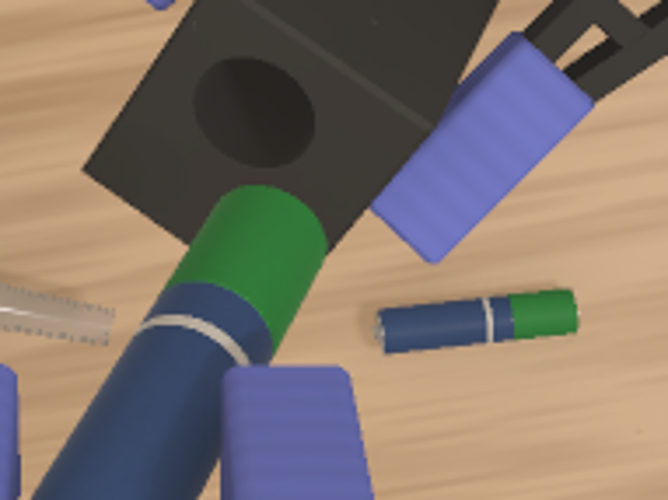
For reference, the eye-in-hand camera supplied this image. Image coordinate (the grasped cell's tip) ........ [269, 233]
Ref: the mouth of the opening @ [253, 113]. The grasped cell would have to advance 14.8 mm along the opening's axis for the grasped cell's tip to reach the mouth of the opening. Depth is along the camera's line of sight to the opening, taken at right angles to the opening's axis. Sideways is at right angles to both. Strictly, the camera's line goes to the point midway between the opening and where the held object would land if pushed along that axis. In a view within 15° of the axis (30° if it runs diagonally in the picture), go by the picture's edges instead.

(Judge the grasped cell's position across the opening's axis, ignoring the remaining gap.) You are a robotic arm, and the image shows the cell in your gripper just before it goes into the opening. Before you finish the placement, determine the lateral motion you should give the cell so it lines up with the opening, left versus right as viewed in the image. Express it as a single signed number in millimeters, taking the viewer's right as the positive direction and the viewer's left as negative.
-7 mm

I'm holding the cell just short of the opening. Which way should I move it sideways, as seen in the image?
Left.

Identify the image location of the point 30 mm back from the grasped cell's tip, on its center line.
[139, 457]

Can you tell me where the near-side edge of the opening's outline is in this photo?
[280, 68]

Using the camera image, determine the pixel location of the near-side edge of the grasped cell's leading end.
[294, 195]

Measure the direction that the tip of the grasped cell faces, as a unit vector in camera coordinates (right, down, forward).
[0.41, -0.51, 0.76]

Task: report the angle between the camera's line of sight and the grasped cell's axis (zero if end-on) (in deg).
40°

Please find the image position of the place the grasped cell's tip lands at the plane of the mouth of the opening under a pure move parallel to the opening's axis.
[321, 144]

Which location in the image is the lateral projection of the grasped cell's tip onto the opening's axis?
[197, 199]

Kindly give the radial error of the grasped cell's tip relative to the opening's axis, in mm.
7 mm
